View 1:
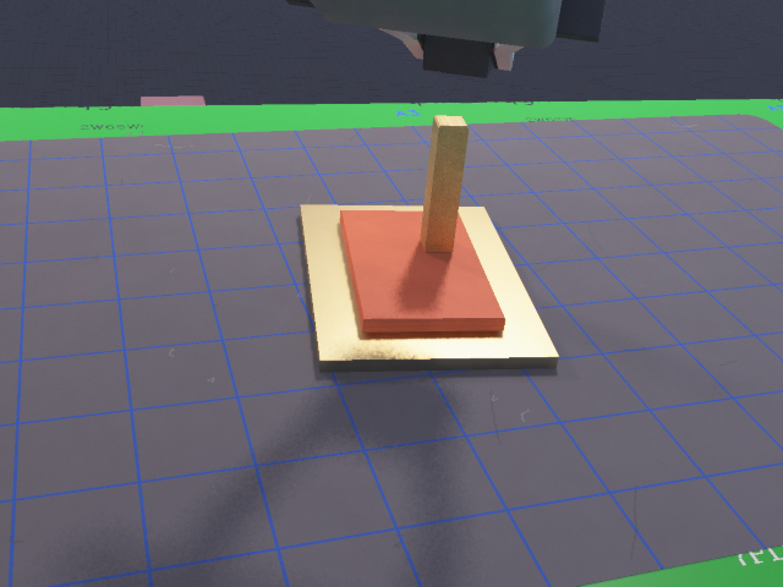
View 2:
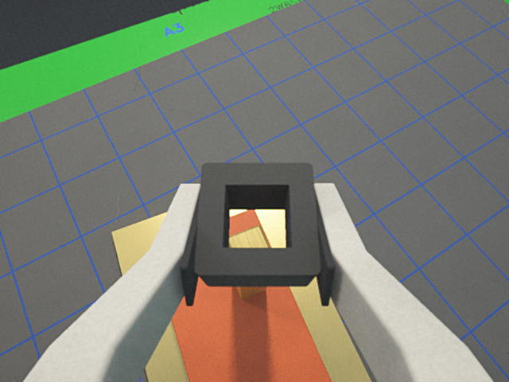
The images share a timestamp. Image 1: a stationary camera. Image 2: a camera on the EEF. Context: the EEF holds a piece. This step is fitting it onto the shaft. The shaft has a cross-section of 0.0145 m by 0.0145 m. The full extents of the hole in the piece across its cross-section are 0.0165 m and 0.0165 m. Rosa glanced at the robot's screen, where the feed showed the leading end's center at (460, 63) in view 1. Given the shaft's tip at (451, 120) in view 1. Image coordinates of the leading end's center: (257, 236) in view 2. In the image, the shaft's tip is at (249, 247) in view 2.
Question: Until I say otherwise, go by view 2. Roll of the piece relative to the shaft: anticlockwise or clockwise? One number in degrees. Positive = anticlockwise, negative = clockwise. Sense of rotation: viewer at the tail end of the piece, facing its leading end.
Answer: -23
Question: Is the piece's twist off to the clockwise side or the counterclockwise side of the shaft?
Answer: clockwise
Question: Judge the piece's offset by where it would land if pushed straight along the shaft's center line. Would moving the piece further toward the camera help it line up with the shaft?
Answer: No
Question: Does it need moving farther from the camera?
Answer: Yes.
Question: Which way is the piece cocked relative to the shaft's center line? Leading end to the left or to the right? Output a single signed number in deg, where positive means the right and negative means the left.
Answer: 1
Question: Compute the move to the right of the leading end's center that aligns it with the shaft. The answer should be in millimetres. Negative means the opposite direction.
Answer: -2.3
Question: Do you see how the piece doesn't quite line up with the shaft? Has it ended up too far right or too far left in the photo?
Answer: It's ended up too far right.
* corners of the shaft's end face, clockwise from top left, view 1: (435, 115), (461, 116), (467, 126), (440, 125)
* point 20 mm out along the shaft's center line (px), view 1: (456, 79)
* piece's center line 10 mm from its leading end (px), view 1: (462, 42)
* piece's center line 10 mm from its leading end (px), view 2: (257, 225)
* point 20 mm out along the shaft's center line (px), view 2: (250, 229)
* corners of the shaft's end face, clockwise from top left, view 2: (228, 238), (258, 226), (271, 256), (240, 269)
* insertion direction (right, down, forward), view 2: [-0.02, 0.44, 0.90]
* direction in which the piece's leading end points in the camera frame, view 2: [0.01, 0.41, 0.91]
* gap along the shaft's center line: 29.4 mm
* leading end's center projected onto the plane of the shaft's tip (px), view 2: (255, 261)
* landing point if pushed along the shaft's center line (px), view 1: (453, 125)
